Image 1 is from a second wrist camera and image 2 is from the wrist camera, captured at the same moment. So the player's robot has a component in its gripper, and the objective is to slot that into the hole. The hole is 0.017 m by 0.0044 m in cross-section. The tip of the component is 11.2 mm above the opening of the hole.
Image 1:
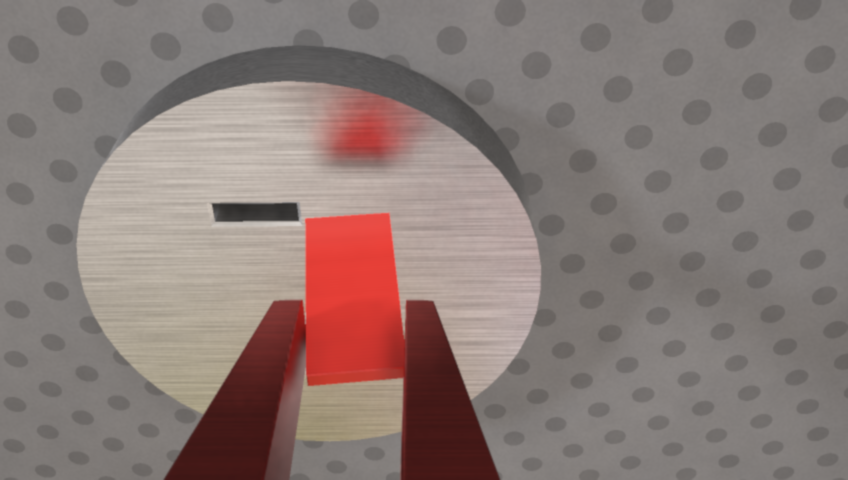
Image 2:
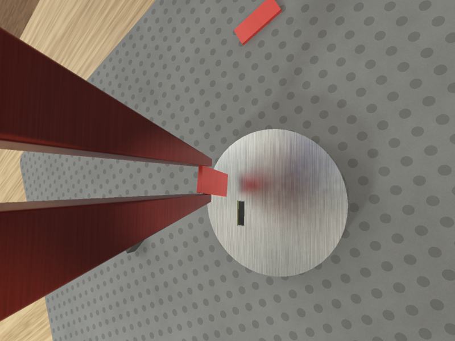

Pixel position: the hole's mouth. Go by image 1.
[255, 214]
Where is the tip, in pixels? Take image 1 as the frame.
[347, 220]
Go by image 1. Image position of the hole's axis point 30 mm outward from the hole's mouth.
[226, 314]
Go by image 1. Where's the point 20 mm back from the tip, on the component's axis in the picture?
[352, 299]
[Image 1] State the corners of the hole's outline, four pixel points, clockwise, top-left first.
[210, 205], [296, 205], [298, 223], [214, 223]
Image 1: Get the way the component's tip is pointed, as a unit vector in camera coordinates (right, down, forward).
[-0.11, -0.68, 0.73]
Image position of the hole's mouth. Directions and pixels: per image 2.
[240, 213]
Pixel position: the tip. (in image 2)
[225, 185]
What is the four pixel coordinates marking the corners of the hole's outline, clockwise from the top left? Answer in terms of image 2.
[238, 201], [243, 201], [243, 225], [237, 225]
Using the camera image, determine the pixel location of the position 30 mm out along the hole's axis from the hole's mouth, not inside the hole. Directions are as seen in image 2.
[218, 218]
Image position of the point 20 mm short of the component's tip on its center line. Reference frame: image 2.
[212, 182]
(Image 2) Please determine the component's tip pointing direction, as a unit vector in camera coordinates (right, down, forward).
[0.39, 0.15, 0.91]
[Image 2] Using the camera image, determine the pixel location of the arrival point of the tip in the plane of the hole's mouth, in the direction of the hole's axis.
[233, 185]
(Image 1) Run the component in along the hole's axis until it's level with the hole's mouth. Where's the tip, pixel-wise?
[352, 187]
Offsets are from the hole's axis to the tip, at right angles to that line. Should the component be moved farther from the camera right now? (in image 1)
Yes
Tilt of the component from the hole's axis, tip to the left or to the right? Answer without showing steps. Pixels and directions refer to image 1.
Left
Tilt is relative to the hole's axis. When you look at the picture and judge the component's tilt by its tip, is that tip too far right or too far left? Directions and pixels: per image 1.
The tip is too far left.
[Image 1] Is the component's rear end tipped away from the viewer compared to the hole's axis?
Yes
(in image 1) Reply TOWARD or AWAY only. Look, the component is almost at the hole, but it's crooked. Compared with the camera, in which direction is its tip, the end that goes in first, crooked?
TOWARD
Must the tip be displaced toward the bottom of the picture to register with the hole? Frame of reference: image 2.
Yes
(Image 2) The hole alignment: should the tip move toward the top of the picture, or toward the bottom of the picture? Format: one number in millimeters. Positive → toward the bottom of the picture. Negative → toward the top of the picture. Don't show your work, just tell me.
20.5
